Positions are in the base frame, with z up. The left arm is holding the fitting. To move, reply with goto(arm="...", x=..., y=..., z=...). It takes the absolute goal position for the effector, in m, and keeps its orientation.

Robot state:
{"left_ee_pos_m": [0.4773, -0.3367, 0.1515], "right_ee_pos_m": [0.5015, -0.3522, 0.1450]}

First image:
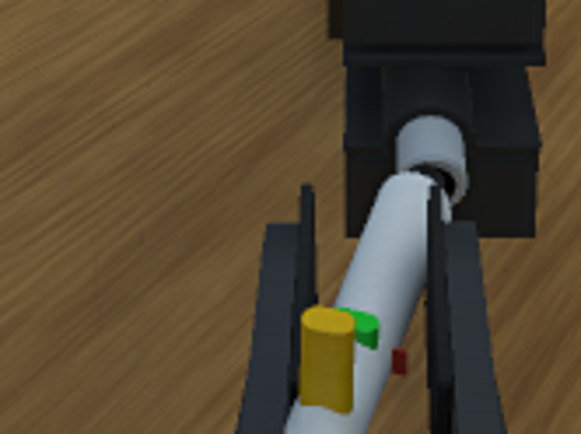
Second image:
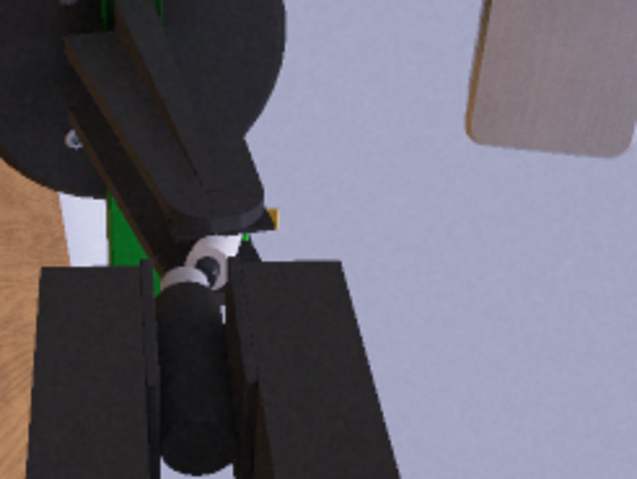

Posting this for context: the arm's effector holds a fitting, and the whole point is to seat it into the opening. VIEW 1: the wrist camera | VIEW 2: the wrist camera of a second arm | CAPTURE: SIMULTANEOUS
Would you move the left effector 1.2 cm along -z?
goto(arm="left", x=0.4773, y=-0.3367, z=0.1395)
